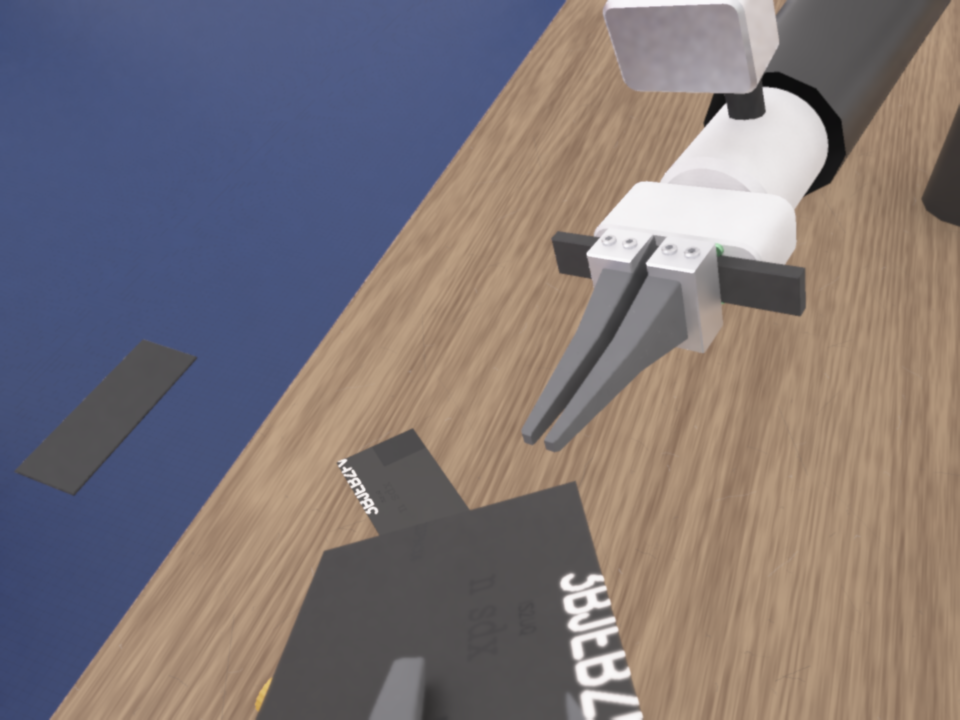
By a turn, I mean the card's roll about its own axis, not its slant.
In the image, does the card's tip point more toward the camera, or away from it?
away
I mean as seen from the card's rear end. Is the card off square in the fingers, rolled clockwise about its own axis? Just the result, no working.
no
